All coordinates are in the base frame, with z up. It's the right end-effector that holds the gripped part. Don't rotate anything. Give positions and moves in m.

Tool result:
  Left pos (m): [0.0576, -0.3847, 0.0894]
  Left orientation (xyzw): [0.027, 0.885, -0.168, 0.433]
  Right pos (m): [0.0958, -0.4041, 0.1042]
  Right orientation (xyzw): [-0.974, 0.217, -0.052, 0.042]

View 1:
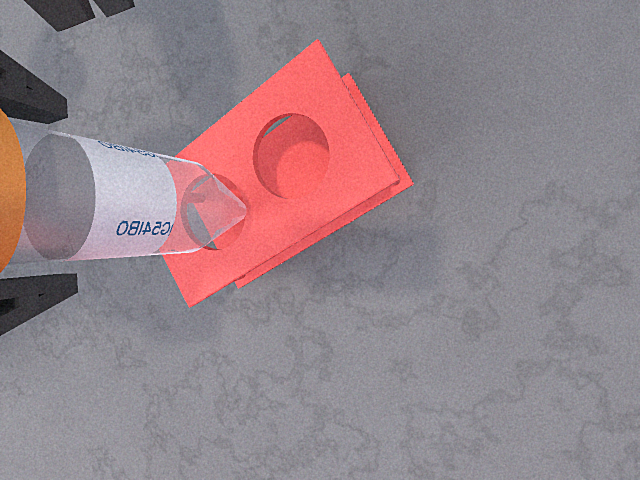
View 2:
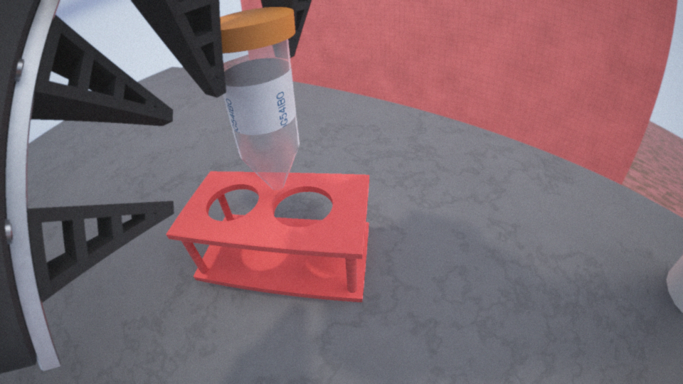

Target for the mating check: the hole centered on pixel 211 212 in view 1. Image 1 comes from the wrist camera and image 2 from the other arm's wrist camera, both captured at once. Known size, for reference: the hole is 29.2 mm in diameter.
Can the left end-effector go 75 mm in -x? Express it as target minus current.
[-0.0750, 0.0000, 0.0000]
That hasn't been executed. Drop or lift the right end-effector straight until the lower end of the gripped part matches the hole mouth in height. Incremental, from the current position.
[0.0000, 0.0000, -0.0057]
